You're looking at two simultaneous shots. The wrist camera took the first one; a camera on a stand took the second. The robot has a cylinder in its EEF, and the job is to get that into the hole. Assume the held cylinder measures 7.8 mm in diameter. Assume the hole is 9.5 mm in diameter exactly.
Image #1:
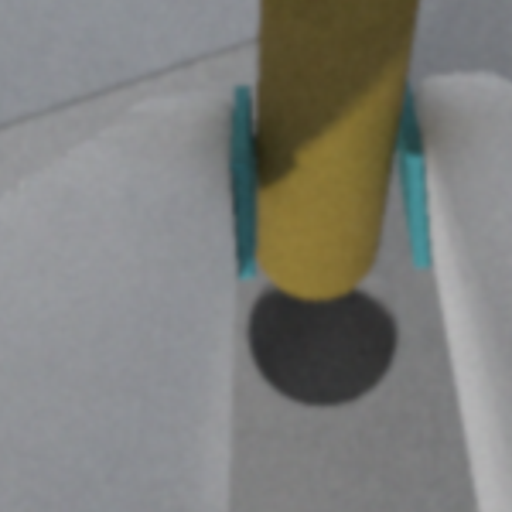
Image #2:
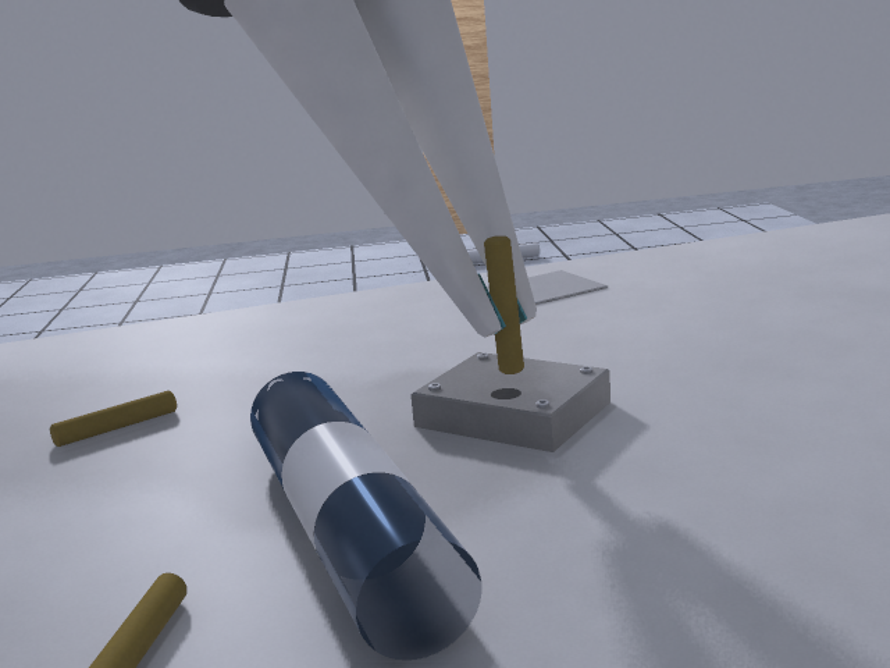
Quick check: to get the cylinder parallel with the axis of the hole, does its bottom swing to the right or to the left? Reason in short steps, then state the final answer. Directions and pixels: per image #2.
Bottom at (511, 370)
30 mm back along its center line: (501, 275)
If it were straight, that would be at (505, 274)
The difference has a component of 4.4 px to the left
At about 3.44 px/mm, that's 4.4 / 3.44 = 1.3 mm
Its top leans asin(1.3 / 30) = 2° that way, so its bottom points to the right
Final answer: Left
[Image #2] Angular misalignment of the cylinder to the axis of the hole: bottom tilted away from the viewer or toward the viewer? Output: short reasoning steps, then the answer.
If it were straight, the cylinder would be seen about 70° from end-on
It's seen about 67° from end-on
Its top leans 70 - 67 = 3° toward the viewer, so its bottom points away from the viewer
Final answer: Away
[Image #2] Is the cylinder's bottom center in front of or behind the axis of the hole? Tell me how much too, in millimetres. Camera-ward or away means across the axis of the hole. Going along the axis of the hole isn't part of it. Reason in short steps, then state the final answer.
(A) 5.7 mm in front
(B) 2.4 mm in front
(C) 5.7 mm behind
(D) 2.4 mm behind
Image #2: bottom at (511, 370), hole at (505, 393)
Image #1: bottom at (315, 240), hole at (322, 331)
Let g be the gap along the axis, d the offset away from image #2's camera, and s the offset to the right in image #2
s ≈ 2.2 mm
In image #2 it looks 6.9 mm out along the axis: 0.93 g + 0.37 d = 6.9
In image #1 it looks 5.4 mm out along the axis: 0.27 g - 0.69 d + 0.67 s = 5.4
Solving: g = 8.4 mm, d = -2.4 mm
Final answer: B
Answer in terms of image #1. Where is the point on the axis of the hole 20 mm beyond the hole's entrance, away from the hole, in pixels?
(313, 233)
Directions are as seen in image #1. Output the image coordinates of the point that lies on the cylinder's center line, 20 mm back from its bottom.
(326, 127)
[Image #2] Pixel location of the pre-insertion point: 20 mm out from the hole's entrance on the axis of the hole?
(501, 331)
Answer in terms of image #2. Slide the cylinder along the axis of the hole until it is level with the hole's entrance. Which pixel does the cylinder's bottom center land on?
(513, 396)
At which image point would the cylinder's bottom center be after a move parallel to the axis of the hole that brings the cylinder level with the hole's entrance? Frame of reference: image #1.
(319, 281)
